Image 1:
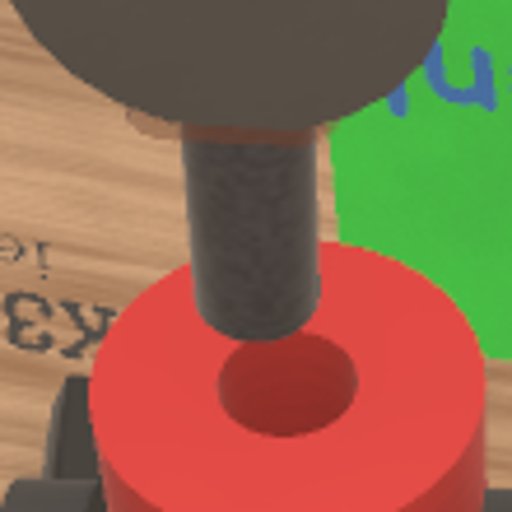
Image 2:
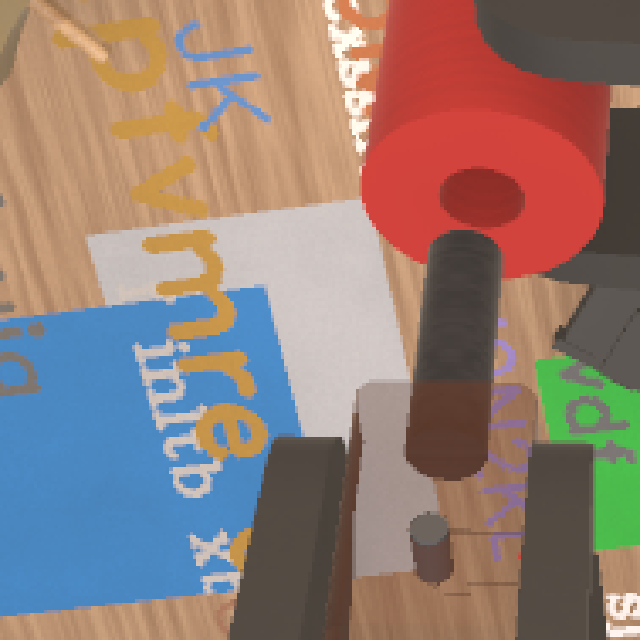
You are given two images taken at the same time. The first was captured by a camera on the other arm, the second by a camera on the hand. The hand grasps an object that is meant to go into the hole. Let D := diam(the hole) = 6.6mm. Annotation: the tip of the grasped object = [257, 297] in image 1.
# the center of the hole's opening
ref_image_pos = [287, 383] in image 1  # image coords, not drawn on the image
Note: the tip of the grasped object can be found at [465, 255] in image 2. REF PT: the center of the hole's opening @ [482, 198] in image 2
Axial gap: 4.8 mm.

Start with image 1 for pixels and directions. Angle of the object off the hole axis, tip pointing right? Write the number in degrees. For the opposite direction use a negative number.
-2
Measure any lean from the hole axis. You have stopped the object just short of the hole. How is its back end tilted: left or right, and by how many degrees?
Right, 2°
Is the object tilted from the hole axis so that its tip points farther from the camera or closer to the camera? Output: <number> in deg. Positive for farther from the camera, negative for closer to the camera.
1
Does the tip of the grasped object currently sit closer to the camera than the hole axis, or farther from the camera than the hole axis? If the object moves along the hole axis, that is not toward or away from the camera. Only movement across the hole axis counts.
Farther
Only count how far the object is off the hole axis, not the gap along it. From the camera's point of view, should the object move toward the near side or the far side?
Toward the near side.
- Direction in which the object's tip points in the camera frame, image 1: [-0.03, 0.58, 0.81]
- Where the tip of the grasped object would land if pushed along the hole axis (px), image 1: [265, 367]
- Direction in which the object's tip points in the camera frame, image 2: [0.04, -0.78, 0.62]
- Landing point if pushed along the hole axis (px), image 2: [470, 208]
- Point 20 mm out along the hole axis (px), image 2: [459, 405]
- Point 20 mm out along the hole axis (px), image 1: [255, 62]
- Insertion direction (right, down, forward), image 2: [0.06, -0.81, 0.59]
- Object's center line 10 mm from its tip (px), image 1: [248, 141]
